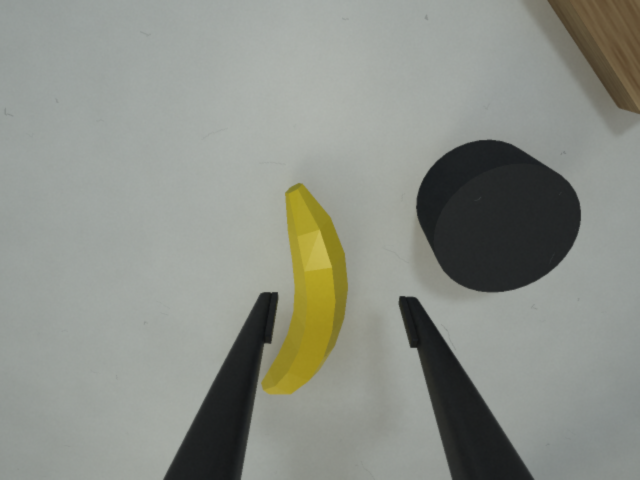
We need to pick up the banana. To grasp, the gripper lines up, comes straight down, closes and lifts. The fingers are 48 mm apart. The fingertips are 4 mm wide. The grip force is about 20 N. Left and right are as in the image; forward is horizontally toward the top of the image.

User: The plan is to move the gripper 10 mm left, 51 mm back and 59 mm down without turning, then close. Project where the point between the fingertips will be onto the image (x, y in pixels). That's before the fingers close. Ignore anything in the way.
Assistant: (316, 310)

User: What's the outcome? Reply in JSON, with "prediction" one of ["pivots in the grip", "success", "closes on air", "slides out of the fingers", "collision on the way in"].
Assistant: {"prediction": "success"}
